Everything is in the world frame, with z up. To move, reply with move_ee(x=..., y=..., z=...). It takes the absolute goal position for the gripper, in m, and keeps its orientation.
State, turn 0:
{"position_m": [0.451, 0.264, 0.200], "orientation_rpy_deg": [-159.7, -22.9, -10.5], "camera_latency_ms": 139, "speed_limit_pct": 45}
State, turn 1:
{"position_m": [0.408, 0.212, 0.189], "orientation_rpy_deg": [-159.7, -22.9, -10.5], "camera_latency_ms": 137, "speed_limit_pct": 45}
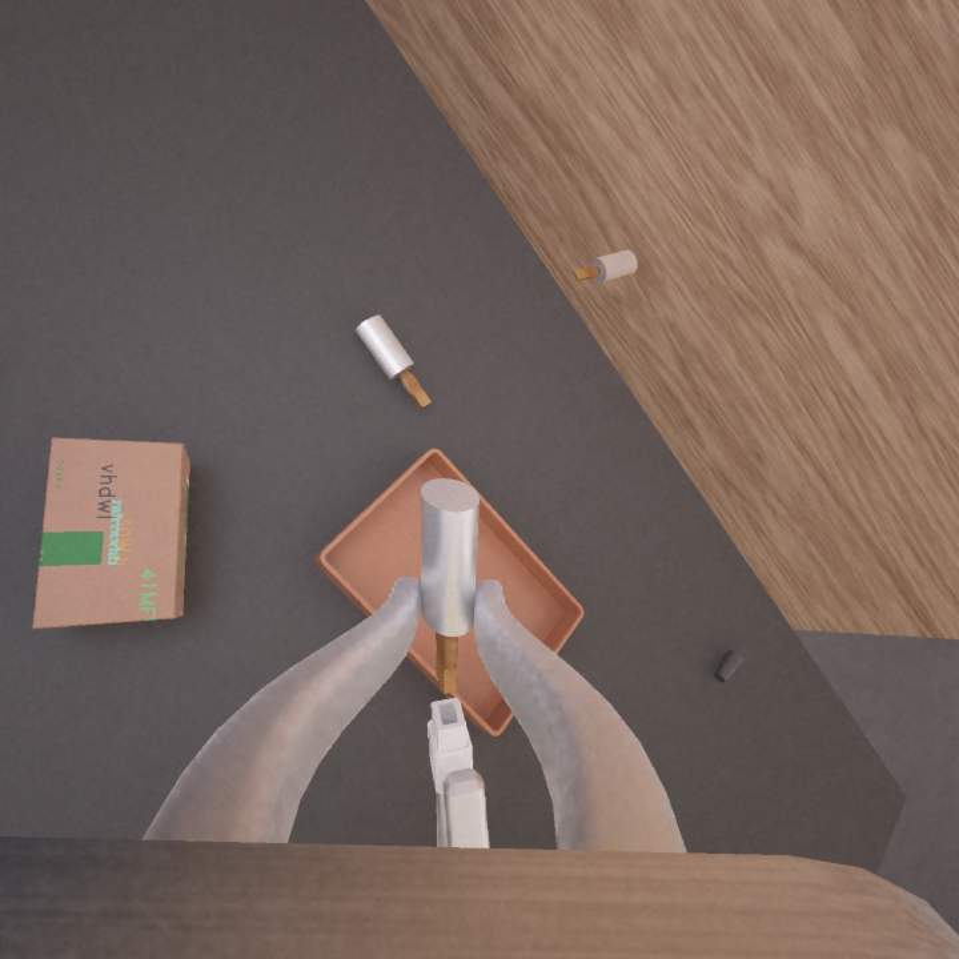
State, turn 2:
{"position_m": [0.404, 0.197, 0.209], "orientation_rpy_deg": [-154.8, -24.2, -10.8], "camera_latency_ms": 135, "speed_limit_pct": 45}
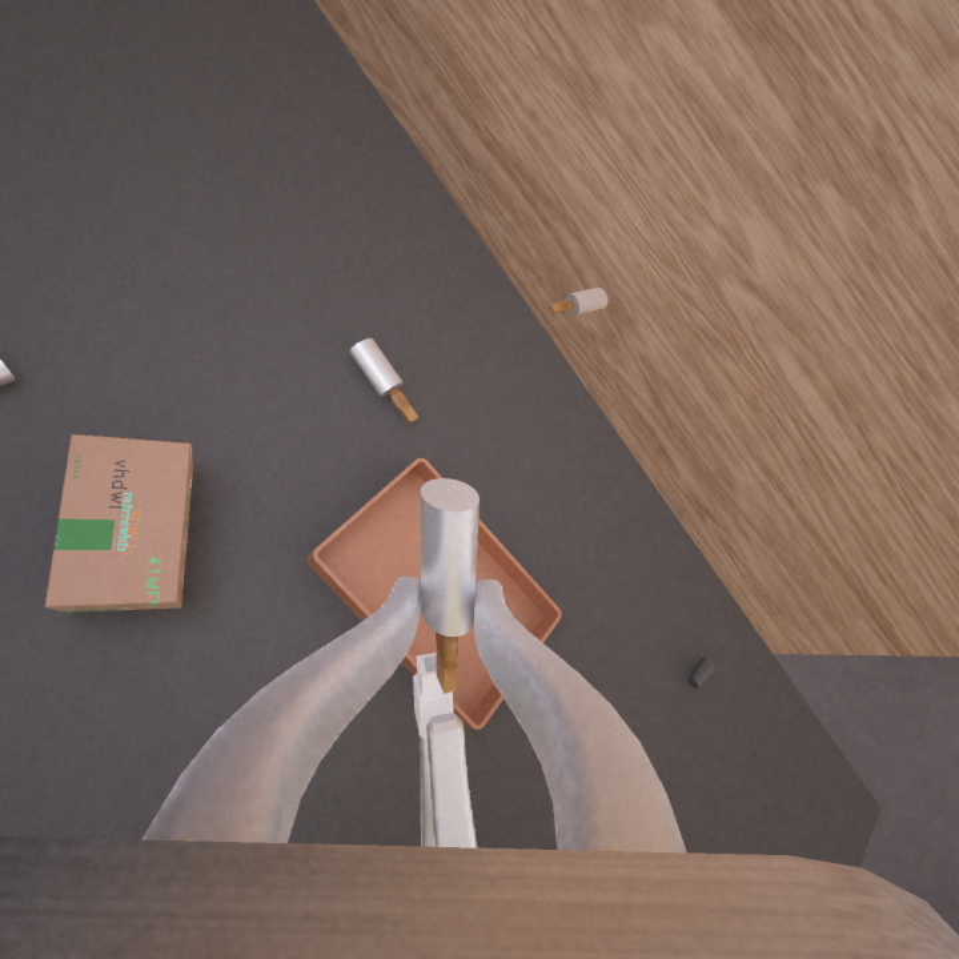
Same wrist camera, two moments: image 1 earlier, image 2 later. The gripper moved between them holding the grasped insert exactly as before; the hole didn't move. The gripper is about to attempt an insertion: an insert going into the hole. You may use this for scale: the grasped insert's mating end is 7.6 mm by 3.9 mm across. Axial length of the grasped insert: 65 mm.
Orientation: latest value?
[-154.8, -24.2, -10.8]
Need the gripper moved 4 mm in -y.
move_ee(x=0.404, y=0.193, z=0.209)
